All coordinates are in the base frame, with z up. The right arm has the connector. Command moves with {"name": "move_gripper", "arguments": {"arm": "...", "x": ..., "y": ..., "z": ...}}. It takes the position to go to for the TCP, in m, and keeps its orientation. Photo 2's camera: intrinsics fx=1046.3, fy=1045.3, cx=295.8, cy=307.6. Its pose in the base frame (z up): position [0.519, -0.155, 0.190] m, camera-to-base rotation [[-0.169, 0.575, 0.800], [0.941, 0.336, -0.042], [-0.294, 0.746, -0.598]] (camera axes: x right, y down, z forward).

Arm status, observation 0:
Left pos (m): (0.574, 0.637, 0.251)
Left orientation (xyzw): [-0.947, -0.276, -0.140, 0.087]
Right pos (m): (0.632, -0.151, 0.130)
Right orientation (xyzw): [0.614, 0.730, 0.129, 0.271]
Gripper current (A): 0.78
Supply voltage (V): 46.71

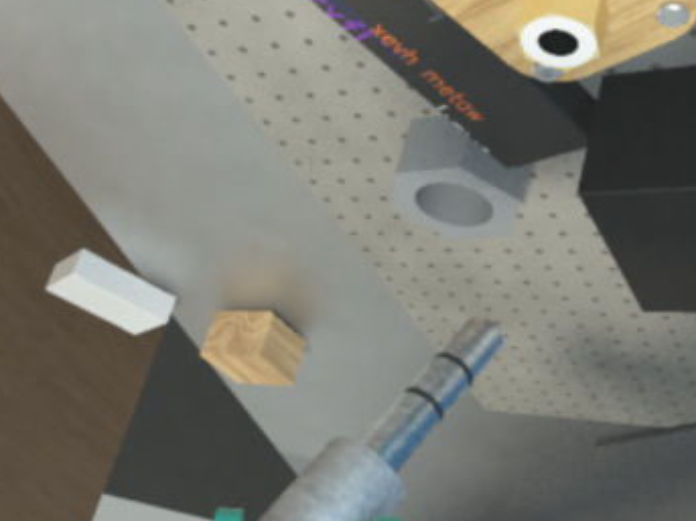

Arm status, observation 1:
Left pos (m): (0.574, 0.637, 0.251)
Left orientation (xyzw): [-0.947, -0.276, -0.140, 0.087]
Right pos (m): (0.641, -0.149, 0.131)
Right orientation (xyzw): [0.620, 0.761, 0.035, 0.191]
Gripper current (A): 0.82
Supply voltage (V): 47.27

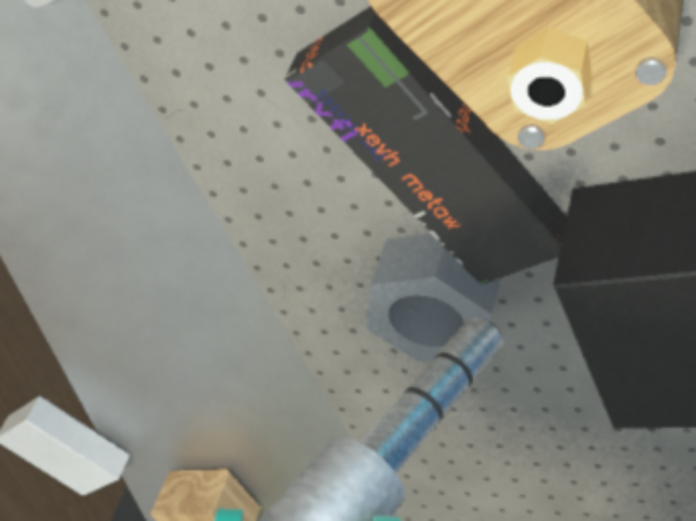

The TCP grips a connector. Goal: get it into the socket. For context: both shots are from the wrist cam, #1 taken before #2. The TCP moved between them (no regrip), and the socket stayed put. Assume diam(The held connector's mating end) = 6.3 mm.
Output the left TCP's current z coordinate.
0.251 m
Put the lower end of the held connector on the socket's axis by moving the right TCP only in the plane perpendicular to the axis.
{"name": "move_gripper", "arguments": {"arm": "right", "x": 0.636, "y": -0.150, "z": 0.131}}
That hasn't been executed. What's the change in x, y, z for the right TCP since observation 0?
(0.009, 0.002, 0.001)
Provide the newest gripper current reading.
0.82 A
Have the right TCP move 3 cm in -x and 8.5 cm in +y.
{"name": "move_gripper", "arguments": {"arm": "right", "x": 0.611, "y": -0.064, "z": 0.131}}
